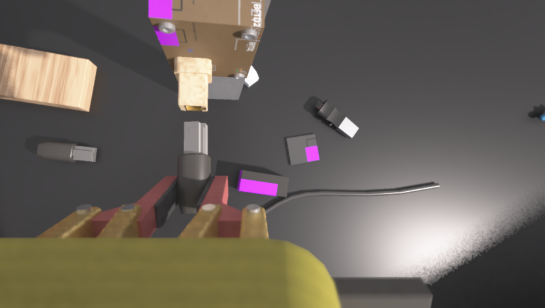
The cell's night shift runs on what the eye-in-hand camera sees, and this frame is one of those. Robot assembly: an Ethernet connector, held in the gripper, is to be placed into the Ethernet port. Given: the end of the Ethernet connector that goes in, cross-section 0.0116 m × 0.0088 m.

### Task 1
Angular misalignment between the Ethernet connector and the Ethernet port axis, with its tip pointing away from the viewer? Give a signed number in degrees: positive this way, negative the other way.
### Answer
7
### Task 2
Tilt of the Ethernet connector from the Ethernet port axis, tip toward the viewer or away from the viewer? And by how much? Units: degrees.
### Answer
7 deg away
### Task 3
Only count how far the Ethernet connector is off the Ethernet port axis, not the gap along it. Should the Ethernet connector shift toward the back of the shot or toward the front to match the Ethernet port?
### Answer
Toward the back
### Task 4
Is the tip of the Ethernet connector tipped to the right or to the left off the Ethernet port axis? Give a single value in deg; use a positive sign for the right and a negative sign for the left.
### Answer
-1
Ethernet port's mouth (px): (193, 108)
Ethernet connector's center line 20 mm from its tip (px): (194, 166)
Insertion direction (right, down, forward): [0.00, -1.00, 0.05]
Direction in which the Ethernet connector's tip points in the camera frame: [-0.04, -0.99, 0.16]
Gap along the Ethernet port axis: 10.6 mm
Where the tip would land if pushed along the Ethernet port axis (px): (195, 102)
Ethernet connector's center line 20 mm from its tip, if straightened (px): (194, 167)
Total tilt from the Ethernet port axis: 7 deg
